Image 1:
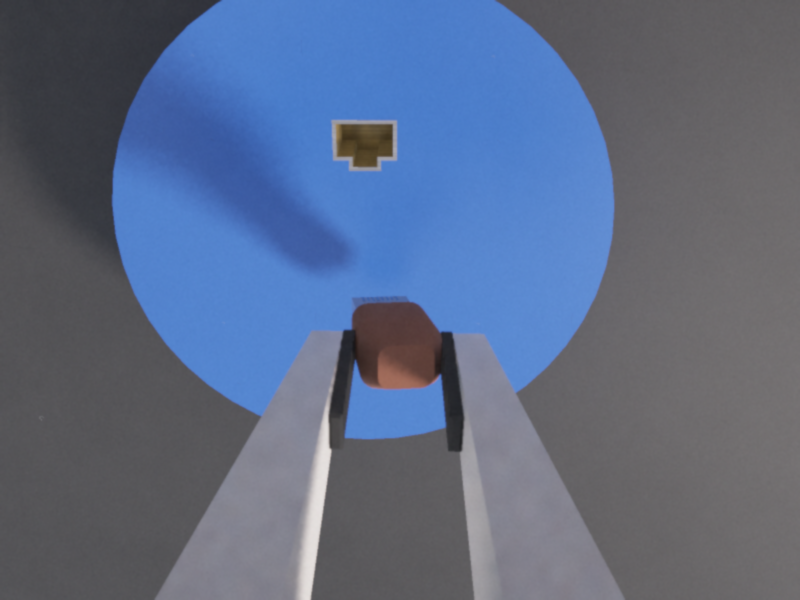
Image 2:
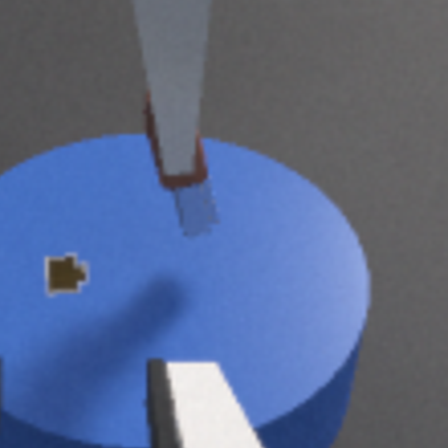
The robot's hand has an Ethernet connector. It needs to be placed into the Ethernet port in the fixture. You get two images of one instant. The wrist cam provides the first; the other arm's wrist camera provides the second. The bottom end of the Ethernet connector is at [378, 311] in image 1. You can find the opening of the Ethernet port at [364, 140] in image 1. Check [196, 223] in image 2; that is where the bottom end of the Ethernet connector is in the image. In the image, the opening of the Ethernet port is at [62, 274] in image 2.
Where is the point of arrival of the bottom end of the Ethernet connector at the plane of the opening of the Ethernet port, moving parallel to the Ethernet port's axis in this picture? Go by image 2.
[195, 256]
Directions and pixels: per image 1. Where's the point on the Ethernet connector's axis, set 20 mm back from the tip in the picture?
[391, 337]
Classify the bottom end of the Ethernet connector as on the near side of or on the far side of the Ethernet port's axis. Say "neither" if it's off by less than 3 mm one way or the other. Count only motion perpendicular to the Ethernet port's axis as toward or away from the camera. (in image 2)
far side
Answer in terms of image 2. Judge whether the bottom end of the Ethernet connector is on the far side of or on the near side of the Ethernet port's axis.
far side
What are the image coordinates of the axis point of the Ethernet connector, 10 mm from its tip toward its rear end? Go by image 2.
[187, 189]
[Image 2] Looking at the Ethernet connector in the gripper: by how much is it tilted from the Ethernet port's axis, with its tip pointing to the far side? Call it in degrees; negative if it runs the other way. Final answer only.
-8
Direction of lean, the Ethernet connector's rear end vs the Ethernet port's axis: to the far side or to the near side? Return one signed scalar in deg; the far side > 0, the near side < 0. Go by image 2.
8
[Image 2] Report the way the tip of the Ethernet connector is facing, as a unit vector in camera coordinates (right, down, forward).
[0.27, 0.75, 0.60]
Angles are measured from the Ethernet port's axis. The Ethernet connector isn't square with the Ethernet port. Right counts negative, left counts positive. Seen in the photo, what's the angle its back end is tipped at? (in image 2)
13°
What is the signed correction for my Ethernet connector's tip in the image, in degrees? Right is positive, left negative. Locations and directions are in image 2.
-13°
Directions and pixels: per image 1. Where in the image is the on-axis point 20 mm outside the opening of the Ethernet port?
[359, 166]
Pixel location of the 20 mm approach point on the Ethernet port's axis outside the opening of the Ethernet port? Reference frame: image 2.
[57, 215]
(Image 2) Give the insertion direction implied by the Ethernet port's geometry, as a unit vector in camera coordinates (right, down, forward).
[0.05, 0.68, 0.73]
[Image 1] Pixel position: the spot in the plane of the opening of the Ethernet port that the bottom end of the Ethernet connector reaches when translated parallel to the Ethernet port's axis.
[380, 288]
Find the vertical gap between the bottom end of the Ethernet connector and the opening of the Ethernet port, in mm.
11.5 mm
